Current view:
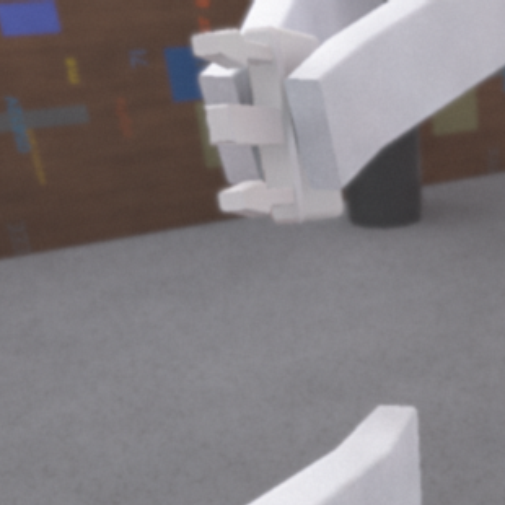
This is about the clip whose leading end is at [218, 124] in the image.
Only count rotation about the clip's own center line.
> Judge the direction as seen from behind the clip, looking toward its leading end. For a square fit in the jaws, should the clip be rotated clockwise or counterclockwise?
Counterclockwise
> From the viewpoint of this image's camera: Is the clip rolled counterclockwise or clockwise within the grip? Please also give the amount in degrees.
Counterclockwise, 7 degrees
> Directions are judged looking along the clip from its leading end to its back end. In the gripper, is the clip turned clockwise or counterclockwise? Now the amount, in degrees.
Counterclockwise, 7 degrees
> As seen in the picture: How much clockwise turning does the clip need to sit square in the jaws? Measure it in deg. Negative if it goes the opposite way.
7
